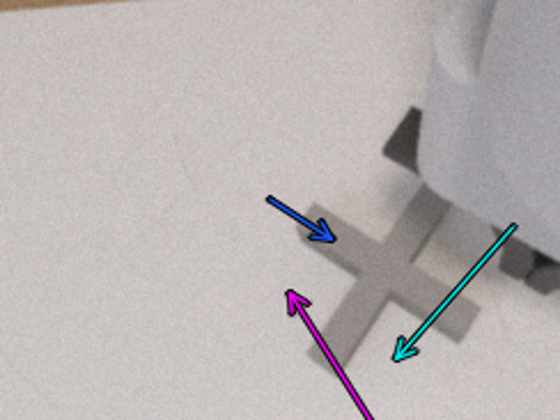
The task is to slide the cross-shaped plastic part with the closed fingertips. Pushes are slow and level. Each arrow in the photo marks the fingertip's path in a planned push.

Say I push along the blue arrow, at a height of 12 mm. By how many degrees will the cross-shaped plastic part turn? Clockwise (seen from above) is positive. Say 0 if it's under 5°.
0
